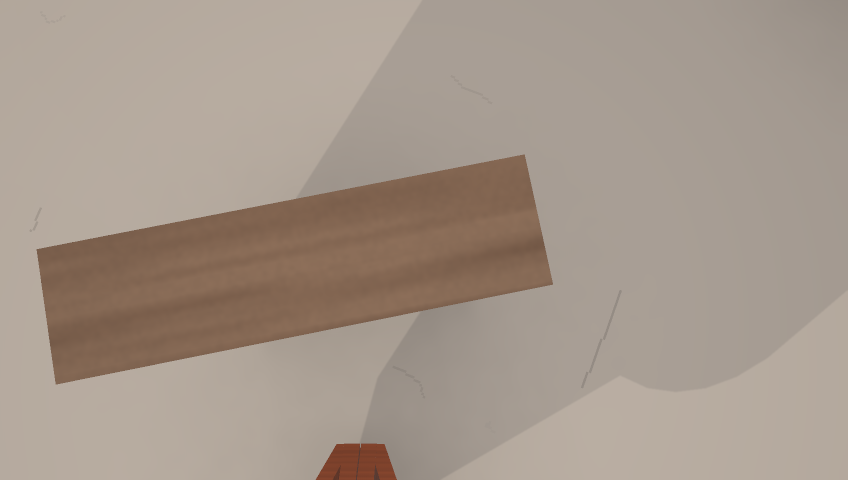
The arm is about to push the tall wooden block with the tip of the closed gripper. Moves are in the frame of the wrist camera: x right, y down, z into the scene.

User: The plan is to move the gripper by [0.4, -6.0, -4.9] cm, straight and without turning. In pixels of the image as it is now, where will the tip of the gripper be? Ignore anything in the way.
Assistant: [356, 104]

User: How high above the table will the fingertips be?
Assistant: 5.9 cm

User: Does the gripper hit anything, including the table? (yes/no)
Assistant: yes
